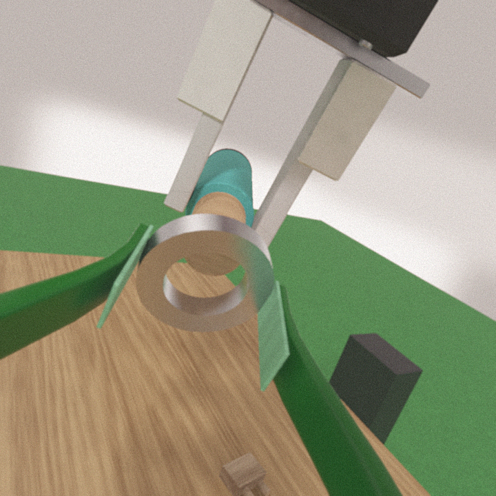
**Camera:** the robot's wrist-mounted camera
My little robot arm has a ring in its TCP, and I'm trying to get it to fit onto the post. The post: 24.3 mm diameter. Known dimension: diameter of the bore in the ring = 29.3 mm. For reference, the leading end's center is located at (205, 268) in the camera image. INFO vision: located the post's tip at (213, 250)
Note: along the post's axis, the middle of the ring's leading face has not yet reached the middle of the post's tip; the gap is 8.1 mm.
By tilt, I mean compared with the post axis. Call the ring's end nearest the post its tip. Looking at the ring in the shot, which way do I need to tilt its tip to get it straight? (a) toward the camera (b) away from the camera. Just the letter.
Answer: b

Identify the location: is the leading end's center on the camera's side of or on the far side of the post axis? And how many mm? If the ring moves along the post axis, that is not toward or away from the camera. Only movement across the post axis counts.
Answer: Far side, 3.9 mm

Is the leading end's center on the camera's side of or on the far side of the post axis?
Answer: Far side

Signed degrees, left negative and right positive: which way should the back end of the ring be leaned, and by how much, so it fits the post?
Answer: -8°

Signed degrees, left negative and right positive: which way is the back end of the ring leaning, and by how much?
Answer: +8°
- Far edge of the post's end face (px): (208, 273)
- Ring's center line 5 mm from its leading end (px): (206, 277)
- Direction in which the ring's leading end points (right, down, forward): [-0.10, -0.61, 0.79]
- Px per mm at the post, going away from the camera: 2.4
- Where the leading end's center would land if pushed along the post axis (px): (207, 258)
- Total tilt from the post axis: 14 deg
